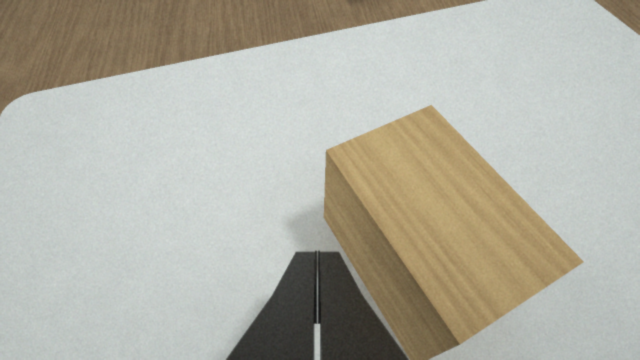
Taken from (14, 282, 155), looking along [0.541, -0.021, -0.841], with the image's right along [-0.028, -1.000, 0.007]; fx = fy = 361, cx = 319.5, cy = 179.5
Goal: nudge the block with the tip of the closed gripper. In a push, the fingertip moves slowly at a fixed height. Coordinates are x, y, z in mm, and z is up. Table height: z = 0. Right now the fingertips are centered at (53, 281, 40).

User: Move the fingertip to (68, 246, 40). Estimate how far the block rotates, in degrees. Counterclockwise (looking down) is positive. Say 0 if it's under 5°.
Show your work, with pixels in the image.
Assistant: The push goes from (317, 268) to (417, 224).
In the image, it goes mostly right.
The center of mass is at (422, 234). Projected to the push's height, it's at (432, 218).
The push's line passes through the center of mass.
Pushing right, through the center of mass, slides it with almost no turn.
Answer: 0

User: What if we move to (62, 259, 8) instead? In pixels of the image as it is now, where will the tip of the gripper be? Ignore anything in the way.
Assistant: (369, 271)

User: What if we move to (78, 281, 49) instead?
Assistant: (315, 188)

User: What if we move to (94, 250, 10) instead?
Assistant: (383, 202)
